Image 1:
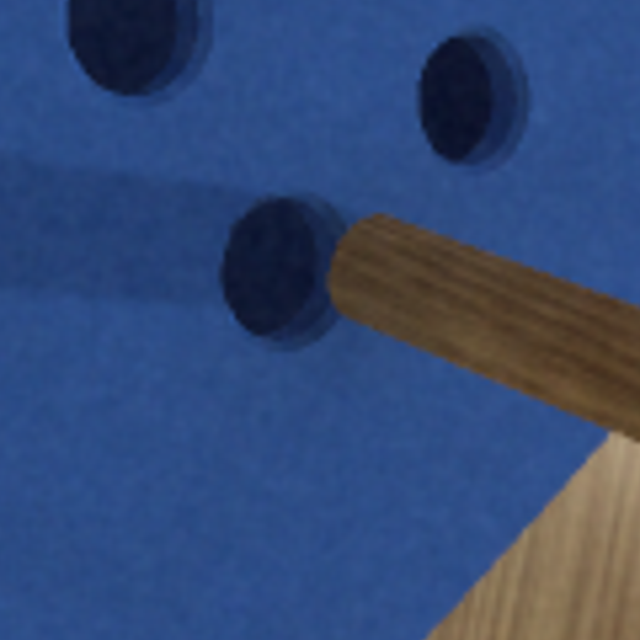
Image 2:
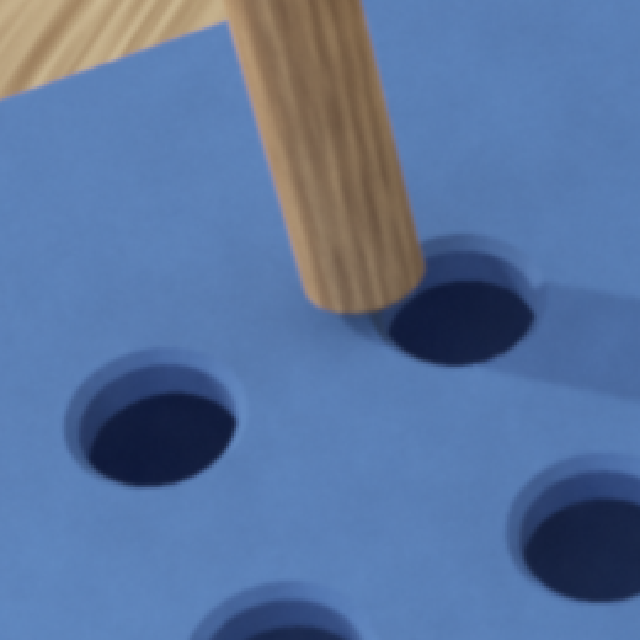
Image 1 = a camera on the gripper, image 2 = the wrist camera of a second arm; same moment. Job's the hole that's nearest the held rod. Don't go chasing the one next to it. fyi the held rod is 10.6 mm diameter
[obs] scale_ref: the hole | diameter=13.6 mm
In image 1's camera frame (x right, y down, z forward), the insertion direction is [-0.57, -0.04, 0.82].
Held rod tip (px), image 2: (366,282)
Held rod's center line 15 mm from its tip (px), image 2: (326,129)
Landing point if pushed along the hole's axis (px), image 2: (368,292)
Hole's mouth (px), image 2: (458,299)
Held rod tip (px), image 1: (364,265)
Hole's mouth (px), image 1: (288,270)
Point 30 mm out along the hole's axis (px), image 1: (504,306)
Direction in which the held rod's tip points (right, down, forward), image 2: [0.14, 0.69, 0.71]
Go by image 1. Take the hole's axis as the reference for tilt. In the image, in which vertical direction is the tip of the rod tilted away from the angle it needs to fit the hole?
Up
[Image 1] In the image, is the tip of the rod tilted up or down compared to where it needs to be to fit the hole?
up
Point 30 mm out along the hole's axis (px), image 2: (422,25)
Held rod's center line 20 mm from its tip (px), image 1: (522,328)
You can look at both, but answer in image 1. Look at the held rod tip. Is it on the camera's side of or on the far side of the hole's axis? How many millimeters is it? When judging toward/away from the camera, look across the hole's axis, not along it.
8 mm to the far side
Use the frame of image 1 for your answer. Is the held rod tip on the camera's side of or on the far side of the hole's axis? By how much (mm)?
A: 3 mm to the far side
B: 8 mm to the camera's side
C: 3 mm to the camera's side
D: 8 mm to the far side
D
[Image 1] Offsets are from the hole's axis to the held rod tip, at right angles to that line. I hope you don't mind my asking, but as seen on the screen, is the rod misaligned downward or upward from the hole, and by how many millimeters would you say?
Upward, 2 mm
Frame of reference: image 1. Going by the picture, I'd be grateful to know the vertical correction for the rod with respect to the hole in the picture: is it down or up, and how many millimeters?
Down, 2 mm
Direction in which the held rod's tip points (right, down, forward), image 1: [-0.67, -0.23, 0.71]
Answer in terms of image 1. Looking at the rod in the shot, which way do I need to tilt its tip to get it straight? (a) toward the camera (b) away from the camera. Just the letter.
b
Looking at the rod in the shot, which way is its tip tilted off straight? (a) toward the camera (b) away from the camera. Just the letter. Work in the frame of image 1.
a
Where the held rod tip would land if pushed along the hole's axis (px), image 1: (356,264)
